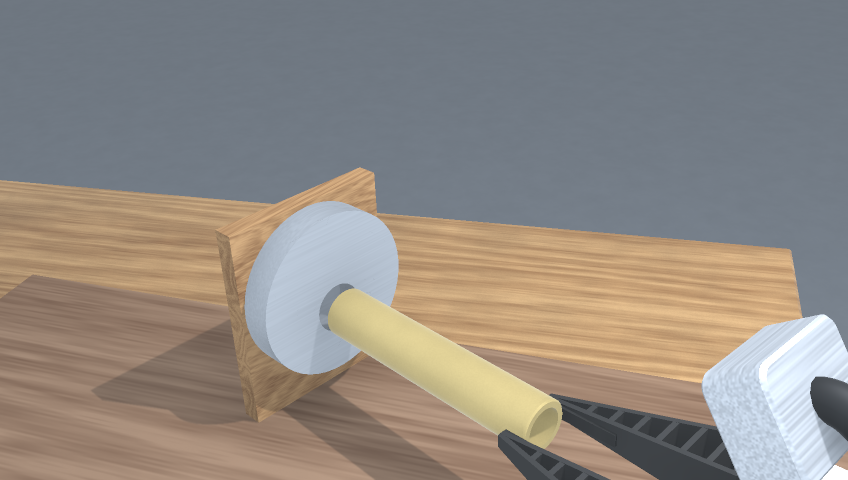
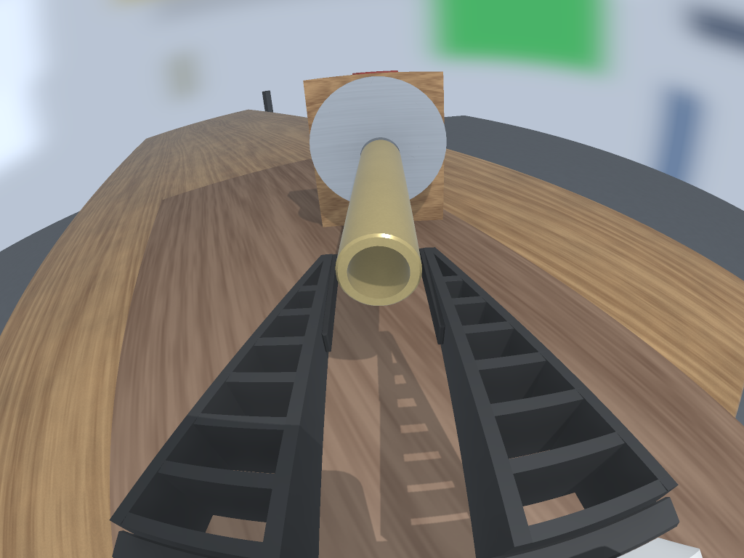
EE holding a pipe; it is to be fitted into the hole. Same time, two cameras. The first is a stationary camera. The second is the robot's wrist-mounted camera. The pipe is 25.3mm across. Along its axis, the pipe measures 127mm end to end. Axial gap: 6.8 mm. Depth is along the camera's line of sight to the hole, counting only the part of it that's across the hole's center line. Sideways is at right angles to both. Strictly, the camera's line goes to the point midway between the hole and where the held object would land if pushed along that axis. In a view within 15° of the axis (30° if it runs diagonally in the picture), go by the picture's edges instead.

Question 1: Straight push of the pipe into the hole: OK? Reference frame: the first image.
Yes. It's lined up and straight, so guide it straight in.
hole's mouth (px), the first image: (338, 307)
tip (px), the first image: (347, 312)
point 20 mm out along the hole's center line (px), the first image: (365, 321)
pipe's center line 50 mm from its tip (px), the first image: (415, 352)
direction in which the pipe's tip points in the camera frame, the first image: [-0.69, -0.33, 0.65]
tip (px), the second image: (380, 159)
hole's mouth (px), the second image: (380, 156)
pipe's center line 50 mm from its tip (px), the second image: (380, 185)
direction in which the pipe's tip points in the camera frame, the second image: [0.03, -0.57, 0.82]
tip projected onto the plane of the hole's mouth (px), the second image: (380, 156)
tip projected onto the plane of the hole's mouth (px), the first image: (338, 307)
